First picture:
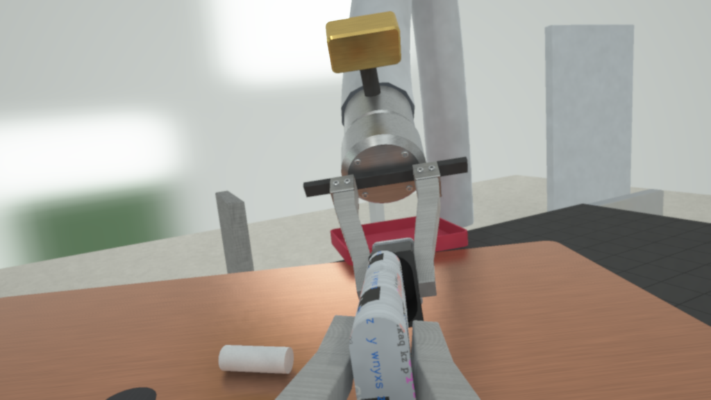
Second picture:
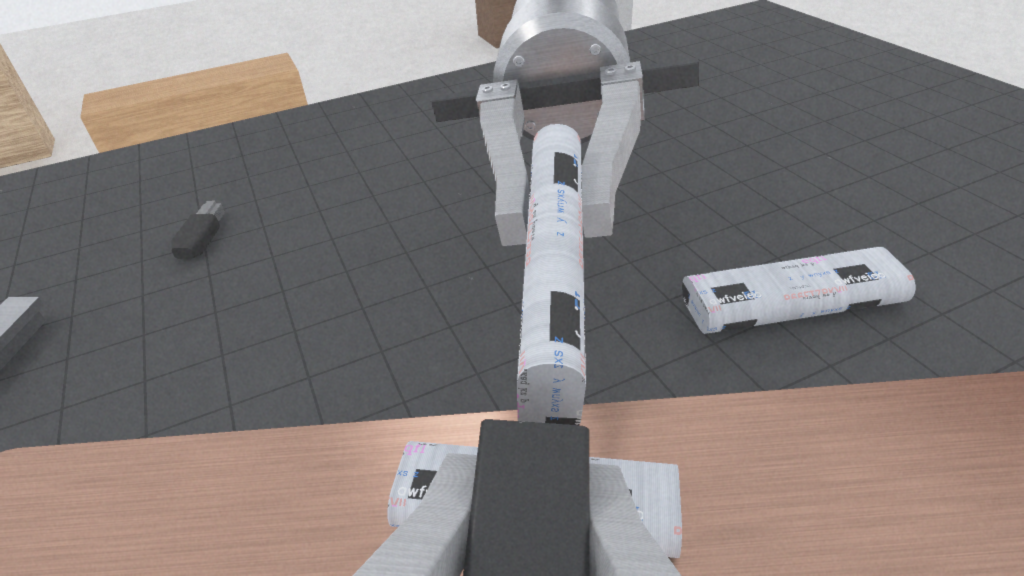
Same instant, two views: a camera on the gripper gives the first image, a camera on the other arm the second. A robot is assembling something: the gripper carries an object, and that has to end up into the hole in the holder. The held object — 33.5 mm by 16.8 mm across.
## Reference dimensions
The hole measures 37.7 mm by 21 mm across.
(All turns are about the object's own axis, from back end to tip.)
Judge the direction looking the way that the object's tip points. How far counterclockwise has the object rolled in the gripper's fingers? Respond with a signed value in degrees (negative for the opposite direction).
10.6
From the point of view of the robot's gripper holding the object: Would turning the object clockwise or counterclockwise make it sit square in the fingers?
Clockwise
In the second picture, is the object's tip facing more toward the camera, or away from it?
Toward
